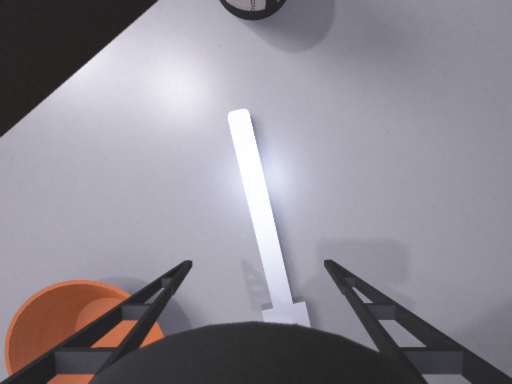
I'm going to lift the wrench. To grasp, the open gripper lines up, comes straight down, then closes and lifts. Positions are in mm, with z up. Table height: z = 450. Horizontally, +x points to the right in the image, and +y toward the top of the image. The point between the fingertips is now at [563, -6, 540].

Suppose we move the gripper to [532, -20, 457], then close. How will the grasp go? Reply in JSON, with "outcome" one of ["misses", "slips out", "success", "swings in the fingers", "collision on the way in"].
{"outcome": "collision on the way in"}
